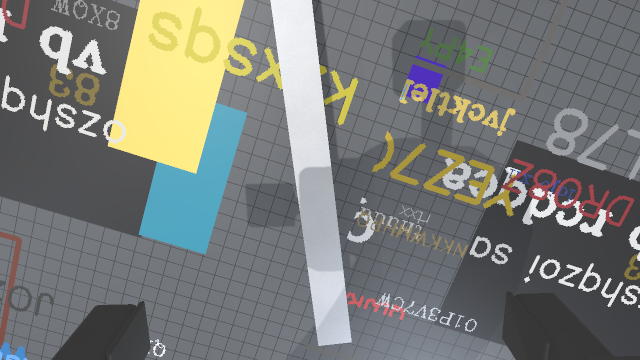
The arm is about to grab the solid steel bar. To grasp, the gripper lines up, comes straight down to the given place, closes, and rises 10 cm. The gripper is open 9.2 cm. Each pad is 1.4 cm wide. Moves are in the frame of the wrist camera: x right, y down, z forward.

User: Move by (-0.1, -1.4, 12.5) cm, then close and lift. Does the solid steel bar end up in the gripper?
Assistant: Yes
